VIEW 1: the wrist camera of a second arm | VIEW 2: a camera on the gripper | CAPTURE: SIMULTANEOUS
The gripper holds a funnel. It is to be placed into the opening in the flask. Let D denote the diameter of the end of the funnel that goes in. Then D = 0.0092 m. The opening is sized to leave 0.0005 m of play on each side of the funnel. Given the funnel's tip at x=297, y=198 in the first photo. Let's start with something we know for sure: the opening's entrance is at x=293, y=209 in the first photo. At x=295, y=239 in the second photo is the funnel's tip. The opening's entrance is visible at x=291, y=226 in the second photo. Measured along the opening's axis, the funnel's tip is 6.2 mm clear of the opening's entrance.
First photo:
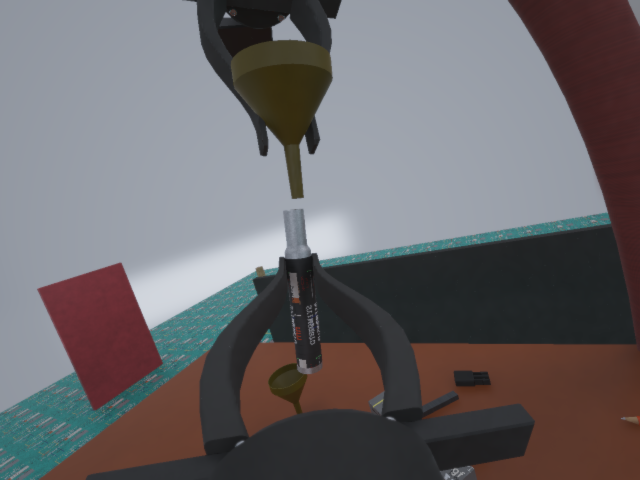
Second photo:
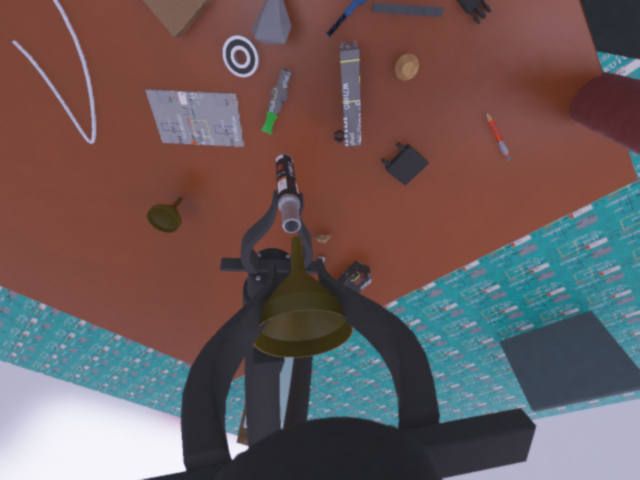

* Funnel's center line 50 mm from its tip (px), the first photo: x=287, y=109
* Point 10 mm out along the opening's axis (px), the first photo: x=291, y=193
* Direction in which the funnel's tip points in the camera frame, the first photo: [0.11, 0.98, 0.19]
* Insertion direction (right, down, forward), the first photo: [0.10, 0.99, 0.11]
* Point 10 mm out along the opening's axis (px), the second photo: x=292, y=235
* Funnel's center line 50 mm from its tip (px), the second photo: x=300, y=300
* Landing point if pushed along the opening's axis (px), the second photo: x=295, y=234
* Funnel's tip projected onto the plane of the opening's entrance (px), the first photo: x=298, y=208
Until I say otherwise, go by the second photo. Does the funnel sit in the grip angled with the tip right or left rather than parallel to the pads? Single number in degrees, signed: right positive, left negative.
2
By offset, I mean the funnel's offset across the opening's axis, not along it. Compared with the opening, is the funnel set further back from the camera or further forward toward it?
Further back
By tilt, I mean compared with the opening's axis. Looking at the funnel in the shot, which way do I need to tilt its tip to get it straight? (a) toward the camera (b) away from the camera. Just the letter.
b
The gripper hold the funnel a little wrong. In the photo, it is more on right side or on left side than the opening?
Right side
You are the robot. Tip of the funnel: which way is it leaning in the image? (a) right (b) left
a
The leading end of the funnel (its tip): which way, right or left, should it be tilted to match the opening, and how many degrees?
Left, 2°
